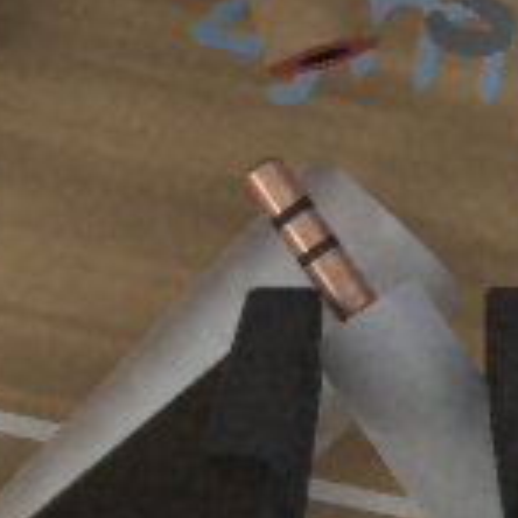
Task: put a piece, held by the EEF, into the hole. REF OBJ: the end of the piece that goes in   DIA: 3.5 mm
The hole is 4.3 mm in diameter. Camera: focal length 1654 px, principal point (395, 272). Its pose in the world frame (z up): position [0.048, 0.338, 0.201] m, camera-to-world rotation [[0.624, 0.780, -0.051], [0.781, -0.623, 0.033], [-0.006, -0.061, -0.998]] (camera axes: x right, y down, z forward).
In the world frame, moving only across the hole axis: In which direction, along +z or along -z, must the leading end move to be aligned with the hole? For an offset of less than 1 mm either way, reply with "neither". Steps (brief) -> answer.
Move right ≈ 7.3 mm, along [0.38, 0.92, -0.02]
Move farther from the camera ≈ 2.5 mm, along [-0.01, -0.02, -1.00]
z: 7.3 × -0.02 + 2.5 × -1.0 = -2.6 mm
Answer: -z
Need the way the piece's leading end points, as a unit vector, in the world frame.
[-1.00, 0.07, -0.01]
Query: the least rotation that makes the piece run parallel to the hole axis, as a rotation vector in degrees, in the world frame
[0, 1, -18]
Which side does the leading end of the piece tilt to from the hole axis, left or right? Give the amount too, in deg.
left, 18 degrees
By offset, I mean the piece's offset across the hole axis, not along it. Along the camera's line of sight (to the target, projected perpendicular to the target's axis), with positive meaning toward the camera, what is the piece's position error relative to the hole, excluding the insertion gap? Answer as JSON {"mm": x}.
{"mm": 2.5}
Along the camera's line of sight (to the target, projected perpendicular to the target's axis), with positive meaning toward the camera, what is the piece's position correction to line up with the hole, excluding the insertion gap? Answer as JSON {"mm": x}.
{"mm": -2.5}
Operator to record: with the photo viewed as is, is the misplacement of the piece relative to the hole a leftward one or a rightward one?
Leftward
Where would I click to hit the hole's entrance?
(325, 56)
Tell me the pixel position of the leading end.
(258, 164)
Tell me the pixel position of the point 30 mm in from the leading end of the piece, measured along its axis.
(482, 488)
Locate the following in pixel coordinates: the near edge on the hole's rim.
(324, 50)
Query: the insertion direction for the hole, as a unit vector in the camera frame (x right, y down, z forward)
[-0.28, -0.96, 0.06]
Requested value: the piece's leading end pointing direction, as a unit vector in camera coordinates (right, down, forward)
[-0.57, -0.82, 0.06]
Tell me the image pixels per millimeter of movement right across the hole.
12.7
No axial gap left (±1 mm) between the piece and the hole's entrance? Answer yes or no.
no
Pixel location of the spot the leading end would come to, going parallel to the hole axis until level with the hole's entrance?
(232, 75)
